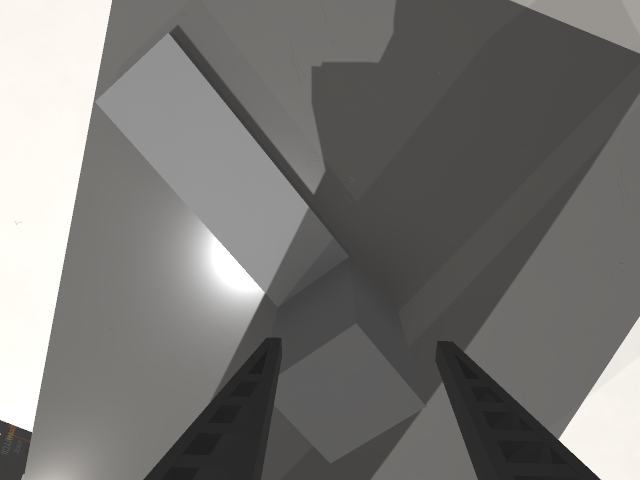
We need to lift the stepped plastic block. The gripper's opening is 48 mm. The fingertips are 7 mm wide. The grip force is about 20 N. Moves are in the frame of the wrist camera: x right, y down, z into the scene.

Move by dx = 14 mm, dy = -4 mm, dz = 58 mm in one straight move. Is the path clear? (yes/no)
no

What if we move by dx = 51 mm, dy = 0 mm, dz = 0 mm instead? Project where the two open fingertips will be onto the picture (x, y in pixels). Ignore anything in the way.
[446, 347] and [601, 350]

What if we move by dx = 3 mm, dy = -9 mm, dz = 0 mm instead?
[290, 318] and [444, 321]

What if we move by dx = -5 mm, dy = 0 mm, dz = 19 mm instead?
[272, 335] and [408, 337]
